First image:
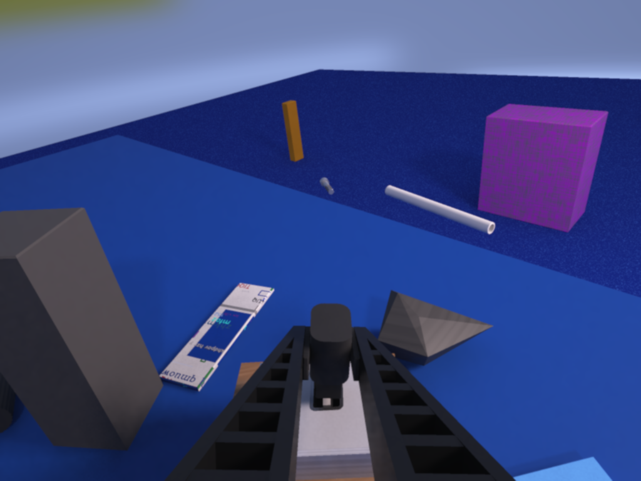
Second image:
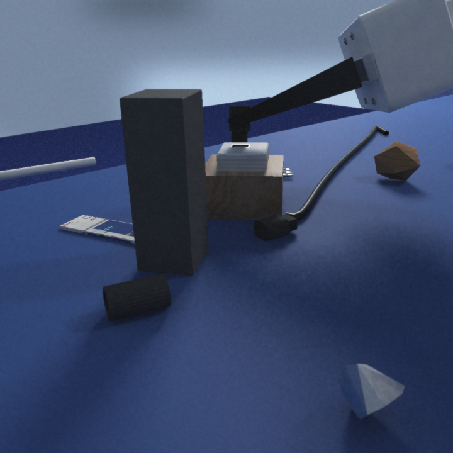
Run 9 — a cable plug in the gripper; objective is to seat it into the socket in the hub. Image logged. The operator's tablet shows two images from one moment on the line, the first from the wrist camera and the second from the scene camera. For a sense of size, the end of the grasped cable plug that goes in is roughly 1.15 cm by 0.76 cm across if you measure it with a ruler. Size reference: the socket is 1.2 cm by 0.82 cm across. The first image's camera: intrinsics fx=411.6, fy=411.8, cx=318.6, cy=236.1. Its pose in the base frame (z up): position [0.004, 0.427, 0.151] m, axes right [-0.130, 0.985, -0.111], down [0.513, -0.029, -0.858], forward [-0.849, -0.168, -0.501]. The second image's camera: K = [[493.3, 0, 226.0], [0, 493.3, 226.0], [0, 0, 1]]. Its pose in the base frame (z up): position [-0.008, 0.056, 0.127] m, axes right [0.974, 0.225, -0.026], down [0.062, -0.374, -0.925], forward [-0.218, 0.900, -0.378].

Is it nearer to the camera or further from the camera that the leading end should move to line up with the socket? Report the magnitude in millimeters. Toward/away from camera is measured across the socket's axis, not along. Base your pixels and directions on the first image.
nearer, 1 mm
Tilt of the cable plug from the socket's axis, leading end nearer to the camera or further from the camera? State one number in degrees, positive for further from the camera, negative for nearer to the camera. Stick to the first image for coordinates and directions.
2
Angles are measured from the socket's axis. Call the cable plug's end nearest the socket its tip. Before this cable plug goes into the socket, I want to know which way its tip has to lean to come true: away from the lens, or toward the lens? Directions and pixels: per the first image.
Toward the lens
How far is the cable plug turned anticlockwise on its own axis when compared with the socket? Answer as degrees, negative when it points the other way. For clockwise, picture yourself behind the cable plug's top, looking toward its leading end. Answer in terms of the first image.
1
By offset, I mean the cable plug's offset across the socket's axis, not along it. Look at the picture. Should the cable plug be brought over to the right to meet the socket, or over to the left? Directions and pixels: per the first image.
left
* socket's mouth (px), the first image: (326, 390)
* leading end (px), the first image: (328, 383)
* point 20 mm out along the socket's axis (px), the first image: (319, 344)
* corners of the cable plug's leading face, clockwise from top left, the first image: (316, 368), (339, 368), (341, 399), (315, 398)
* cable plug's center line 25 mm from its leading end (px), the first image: (330, 323)
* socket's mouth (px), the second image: (240, 146)
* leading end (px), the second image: (239, 142)
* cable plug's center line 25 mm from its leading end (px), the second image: (240, 107)
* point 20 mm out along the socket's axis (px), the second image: (239, 118)
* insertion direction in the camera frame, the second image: [0.03, 0.93, 0.38]
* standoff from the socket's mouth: 3 mm
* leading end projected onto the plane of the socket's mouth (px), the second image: (239, 145)
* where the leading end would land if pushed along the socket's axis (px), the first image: (329, 389)
